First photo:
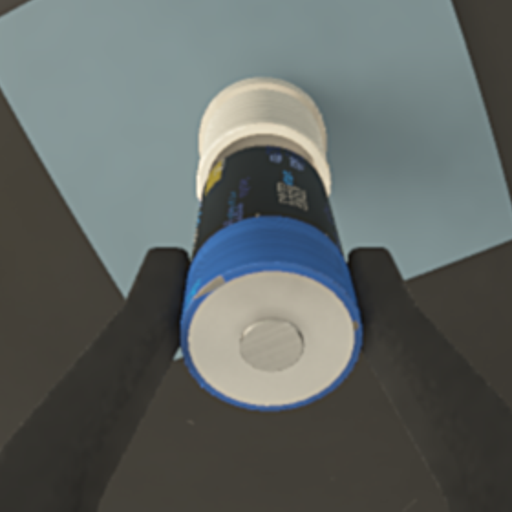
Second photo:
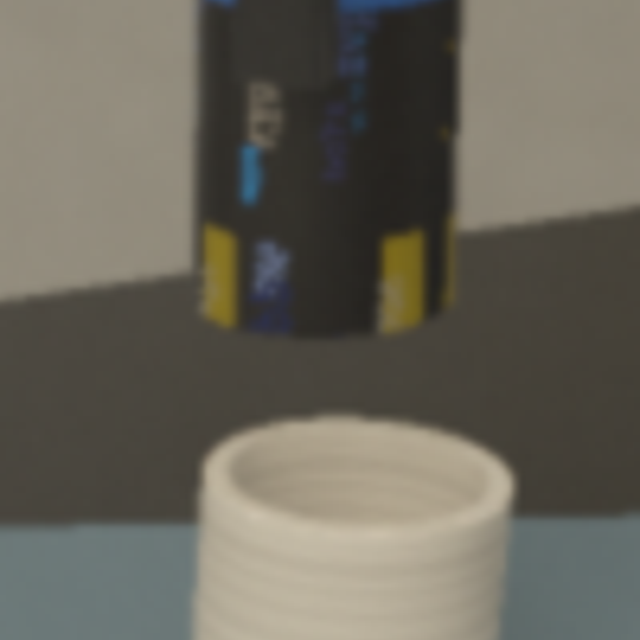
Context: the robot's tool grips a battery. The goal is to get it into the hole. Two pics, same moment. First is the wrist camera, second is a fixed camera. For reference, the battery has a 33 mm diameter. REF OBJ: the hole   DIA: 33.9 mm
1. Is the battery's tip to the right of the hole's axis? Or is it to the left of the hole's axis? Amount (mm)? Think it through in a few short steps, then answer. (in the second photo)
Tip at (322,298), hole at (357,474)
Gap along the axis ≈ 23.9 mm
Pushed straight in, it lands at (309,468)
Its miss has a component of 48.2 px to the left
Scale that way ≈ 7.79 px/mm
Offset = 48.2 / 7.79 = 6.2 mm
Answer: 6.2 mm left
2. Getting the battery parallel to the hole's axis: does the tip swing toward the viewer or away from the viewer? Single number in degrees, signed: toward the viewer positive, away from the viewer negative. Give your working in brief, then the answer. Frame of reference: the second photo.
If it were straight, the battery would be seen about 70° from end-on
It's seen about 71° from end-on
Its tail end leans 71 - 70 = 1° away from the viewer, so its tip points toward the viewer
Answer: -1
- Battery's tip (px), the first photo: (264,204)
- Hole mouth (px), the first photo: (263,186)
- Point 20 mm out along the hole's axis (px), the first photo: (264,219)
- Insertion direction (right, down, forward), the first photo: [0.00, -0.45, 0.89]
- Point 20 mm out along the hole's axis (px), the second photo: (368,332)
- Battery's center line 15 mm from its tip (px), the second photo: (324,187)
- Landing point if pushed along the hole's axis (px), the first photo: (263,167)
